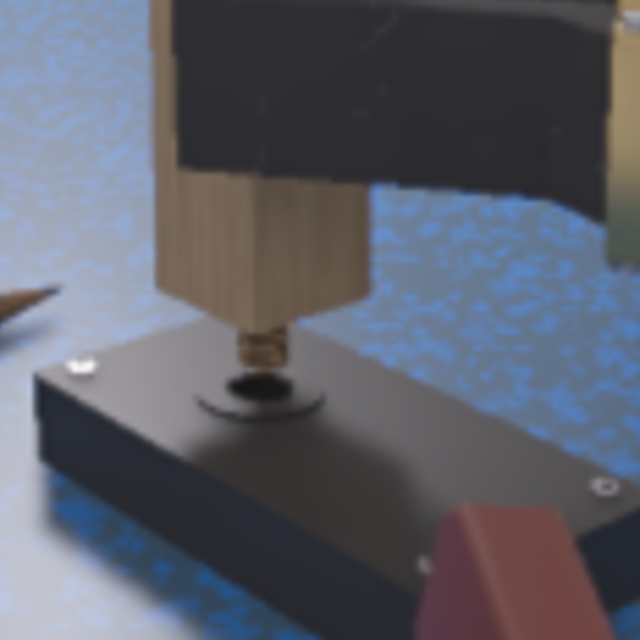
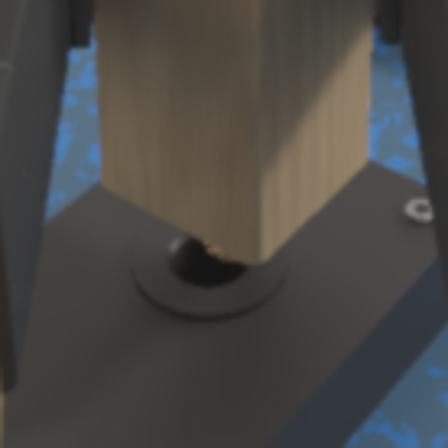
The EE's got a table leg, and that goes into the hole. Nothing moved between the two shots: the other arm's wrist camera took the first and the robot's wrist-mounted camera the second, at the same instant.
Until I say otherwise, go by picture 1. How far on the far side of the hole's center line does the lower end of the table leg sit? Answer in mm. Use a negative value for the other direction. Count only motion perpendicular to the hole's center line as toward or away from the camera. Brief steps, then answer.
Picture 1: tip at (264, 362), hole at (260, 386)
Picture 2: tip at (236, 239), hole at (209, 256)
Let g be the gap along the axis, d the offset away from picture 1's camera, and s the offset to the right in picture 1
s ≈ 0.5 mm
In picture 1 it looks 3.7 mm out along the axis: 0.91 g + 0.41 d = 3.7
In picture 2 it looks 3.3 mm across the axis (right is positive): 0.98 d + 0.19 s = 3.3
Solving: g = 2.6 mm, d = 3.3 mm
=> 3.3
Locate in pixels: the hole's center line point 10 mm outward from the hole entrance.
(260, 323)
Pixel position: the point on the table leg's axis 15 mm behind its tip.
(263, 266)
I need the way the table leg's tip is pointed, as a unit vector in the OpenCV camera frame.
[0.08, 0.90, 0.43]
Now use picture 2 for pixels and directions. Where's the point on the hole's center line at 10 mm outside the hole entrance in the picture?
(208, 194)
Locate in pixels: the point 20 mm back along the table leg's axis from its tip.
(235, 110)
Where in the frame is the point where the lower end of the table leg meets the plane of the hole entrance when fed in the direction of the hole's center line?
(236, 255)
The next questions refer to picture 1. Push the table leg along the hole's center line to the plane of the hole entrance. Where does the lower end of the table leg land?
(264, 377)
